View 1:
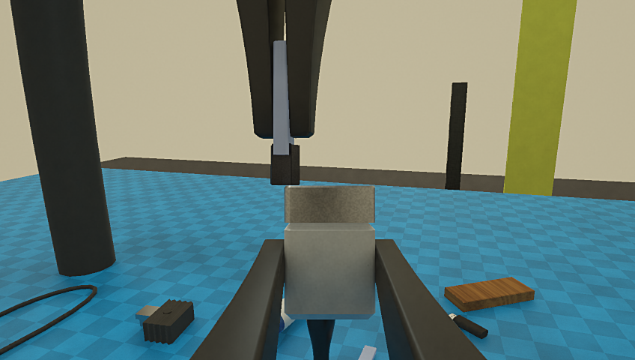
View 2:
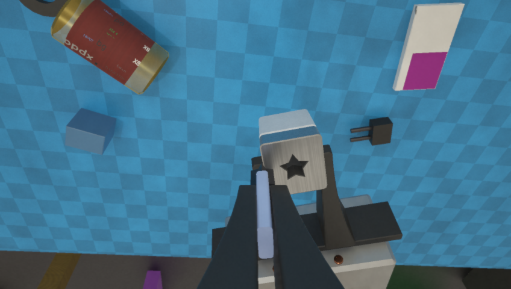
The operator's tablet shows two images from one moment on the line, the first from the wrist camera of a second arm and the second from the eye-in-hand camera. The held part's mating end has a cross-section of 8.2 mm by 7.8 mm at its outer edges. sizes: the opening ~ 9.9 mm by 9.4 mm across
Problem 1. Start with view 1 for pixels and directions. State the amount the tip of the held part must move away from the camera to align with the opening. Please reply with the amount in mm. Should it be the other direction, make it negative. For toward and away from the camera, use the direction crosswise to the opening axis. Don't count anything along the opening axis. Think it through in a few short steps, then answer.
View 1: leading end at (284,185), opening at (328,185)
View 2: leading end at (262,172), opening at (294,167)
Let g be the gap along the axis, d the offset away from view 1's camera, and s the offset to the right in view 1
s ≈ -12.0 mm
In view 1 it looks 0.1 mm out along the axis: 1.0 g = 0.1
In view 2 it looks -1.0 mm out along the axis: 0.48 g - 0.88 d + 0.05 s = -1.0
Solving: g = 0.1 mm, d = 0.5 mm
So: -0.5
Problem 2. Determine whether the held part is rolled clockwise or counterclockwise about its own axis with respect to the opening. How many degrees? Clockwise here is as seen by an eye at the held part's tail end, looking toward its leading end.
clockwise, 7 degrees
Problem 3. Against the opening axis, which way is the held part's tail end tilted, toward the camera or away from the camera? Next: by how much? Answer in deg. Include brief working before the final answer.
Leading end at (284,185)
30 mm back along its center line: (284,74)
If it were straight, that would be at (284,74)
The difference has a component of 0.0 px toward the camera
At about 1.08 px/mm, that's 0.0 / 1.08 = 0.0 mm
Its tail end leans asin(0.0 / 30) = 0° that way
So: 0 degrees
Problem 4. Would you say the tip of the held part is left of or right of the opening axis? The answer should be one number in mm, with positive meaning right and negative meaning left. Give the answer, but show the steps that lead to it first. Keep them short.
Leading end at (284,185), opening at (328,185)
Gap along the axis ≈ 0.2 mm
Pushed straight in, it lands at (284,185)
Its miss has a component of 44.5 px left
Scale that way ≈ 3.69 px/mm
Offset = 44.5 / 3.69 = 12.1 mm
So: -12.1
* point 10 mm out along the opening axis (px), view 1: (328,148)
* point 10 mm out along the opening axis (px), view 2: (298,181)
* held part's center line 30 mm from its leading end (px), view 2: (264,224)
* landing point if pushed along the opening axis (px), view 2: (262,172)
